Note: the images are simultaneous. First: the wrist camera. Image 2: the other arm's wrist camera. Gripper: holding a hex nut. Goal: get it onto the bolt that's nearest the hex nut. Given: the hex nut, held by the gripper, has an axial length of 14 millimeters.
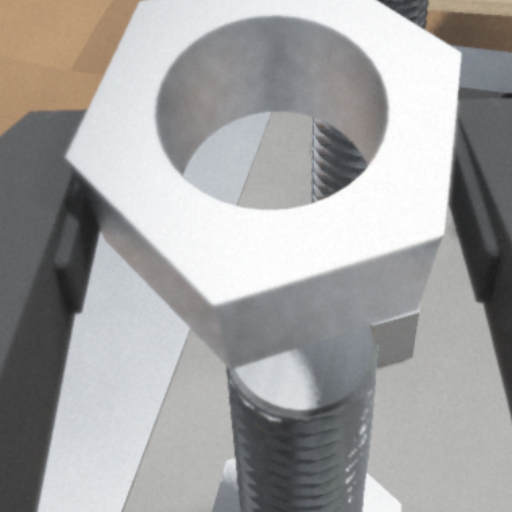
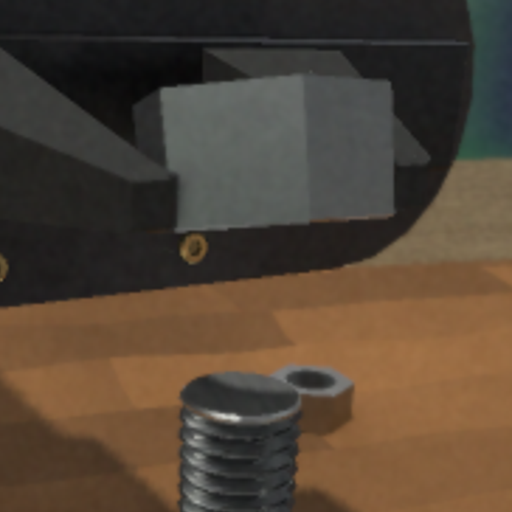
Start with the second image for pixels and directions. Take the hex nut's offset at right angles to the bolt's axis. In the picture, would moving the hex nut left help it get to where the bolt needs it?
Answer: Yes
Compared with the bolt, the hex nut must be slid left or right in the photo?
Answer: Left
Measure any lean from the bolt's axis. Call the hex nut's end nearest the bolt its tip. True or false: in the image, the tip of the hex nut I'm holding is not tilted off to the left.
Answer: True
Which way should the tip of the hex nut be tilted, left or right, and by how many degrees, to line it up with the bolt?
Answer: Left, 8 degrees
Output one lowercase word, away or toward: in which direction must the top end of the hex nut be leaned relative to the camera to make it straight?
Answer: toward
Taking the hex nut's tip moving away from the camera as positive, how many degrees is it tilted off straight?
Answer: -13°
